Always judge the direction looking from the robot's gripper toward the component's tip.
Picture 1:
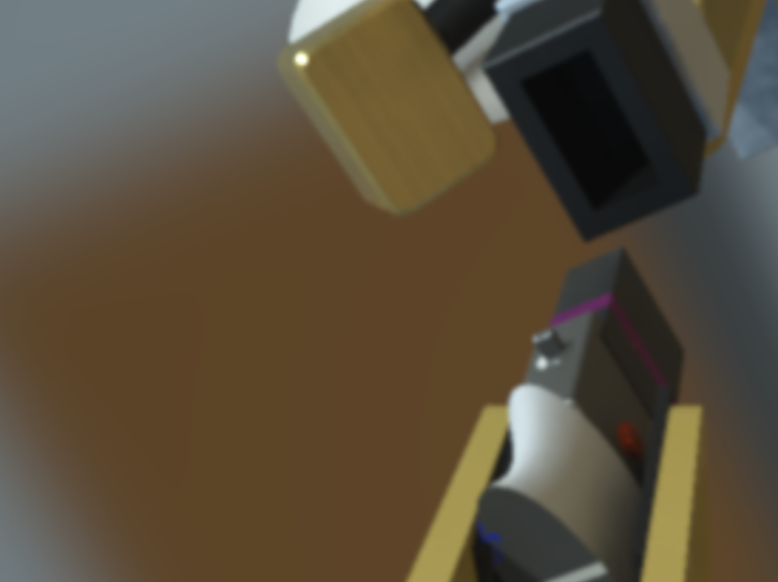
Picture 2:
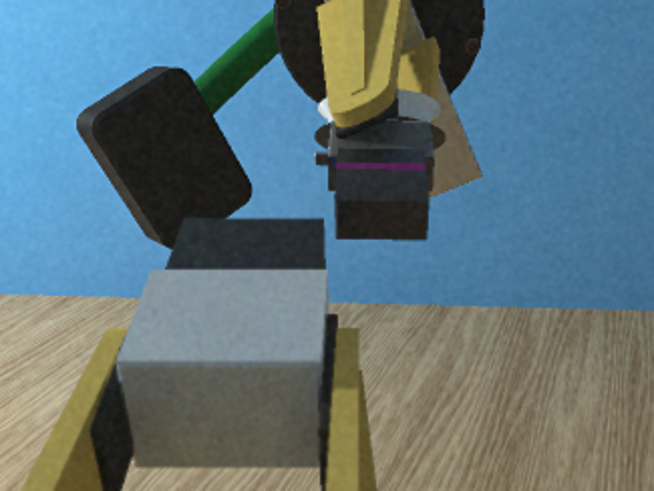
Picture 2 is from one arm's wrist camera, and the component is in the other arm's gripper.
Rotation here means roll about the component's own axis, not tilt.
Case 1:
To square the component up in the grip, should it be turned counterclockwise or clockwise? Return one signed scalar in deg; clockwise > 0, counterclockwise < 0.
25
